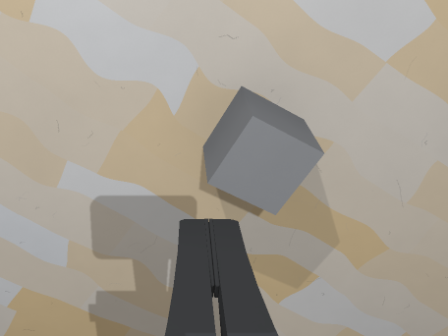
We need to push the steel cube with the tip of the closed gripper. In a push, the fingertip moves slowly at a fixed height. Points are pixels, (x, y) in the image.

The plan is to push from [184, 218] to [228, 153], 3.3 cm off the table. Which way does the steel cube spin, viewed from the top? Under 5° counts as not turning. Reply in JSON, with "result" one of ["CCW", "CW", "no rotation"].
{"result": "CW"}
